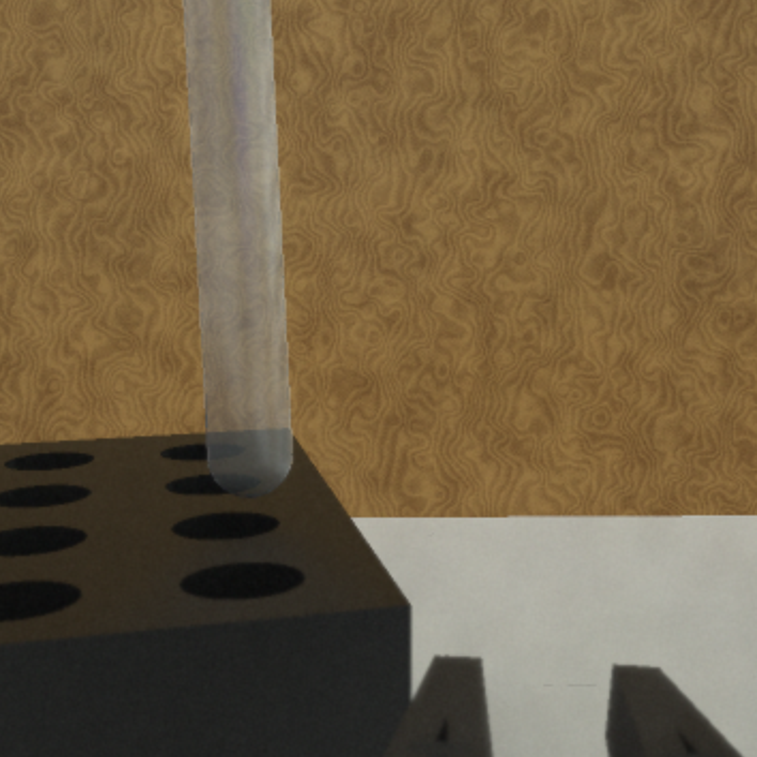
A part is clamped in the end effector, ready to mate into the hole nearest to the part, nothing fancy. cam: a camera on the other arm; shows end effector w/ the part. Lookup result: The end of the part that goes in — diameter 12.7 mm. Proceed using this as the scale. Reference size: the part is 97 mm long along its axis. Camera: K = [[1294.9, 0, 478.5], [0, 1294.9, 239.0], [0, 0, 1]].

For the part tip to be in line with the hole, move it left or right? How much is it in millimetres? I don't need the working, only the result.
Left, 4 mm
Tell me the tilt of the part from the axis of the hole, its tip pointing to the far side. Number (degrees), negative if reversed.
1
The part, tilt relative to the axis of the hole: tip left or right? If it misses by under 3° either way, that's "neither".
neither
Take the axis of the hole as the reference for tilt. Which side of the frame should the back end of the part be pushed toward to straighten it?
Right
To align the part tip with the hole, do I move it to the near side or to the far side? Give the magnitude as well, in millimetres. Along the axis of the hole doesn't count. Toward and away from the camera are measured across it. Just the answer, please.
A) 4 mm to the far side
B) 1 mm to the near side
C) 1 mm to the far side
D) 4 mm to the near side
D
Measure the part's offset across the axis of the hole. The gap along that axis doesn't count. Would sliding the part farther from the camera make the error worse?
Yes
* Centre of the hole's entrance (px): (226, 525)
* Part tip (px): (252, 495)
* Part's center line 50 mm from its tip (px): (235, 165)
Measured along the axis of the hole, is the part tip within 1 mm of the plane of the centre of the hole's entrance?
No
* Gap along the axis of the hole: 3 mm
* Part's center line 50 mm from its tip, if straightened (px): (247, 165)
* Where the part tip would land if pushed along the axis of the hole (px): (252, 516)
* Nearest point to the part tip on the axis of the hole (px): (225, 503)
